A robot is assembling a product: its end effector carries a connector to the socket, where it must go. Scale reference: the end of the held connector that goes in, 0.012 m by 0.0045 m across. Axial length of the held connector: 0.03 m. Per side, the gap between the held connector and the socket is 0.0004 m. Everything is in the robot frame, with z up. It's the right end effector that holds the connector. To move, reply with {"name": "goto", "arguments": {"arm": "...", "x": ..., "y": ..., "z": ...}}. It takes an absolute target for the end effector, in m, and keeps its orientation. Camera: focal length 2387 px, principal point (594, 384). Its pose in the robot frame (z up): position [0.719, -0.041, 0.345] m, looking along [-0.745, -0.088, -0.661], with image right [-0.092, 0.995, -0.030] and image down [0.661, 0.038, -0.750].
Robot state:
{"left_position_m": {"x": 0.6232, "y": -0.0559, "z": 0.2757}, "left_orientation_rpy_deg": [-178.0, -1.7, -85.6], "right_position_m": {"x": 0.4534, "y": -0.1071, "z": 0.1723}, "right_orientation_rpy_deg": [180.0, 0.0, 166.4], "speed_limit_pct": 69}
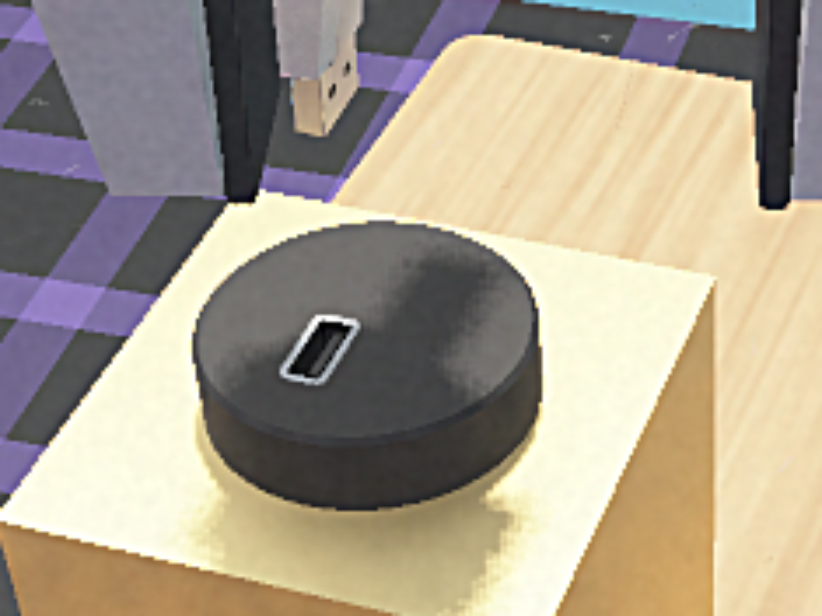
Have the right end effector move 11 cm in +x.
{"name": "goto", "arguments": {"arm": "right", "x": 0.5634, "y": -0.1071, "z": 0.1723}}
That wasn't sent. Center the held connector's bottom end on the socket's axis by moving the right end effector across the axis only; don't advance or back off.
{"name": "goto", "arguments": {"arm": "right", "x": 0.4636, "y": -0.1100, "z": 0.1723}}
